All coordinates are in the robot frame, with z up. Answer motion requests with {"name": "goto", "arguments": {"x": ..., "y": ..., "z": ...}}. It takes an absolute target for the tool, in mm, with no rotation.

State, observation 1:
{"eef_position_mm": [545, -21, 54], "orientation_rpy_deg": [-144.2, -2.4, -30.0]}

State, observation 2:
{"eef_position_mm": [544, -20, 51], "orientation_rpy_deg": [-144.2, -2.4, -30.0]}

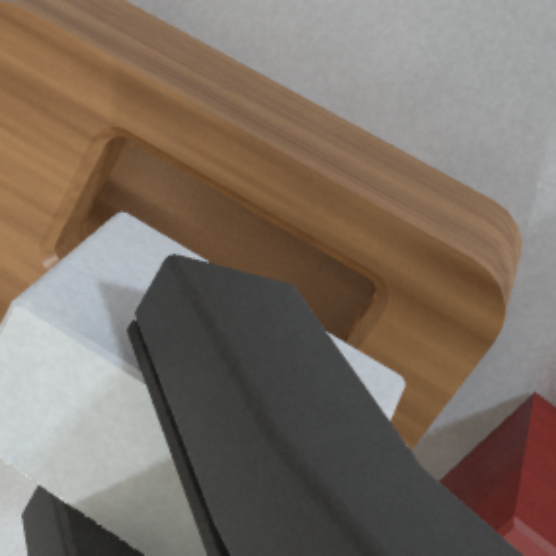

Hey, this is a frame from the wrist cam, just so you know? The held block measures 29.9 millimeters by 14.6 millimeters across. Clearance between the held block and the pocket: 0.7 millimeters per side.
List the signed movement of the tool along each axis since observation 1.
[-1, 1, -3]
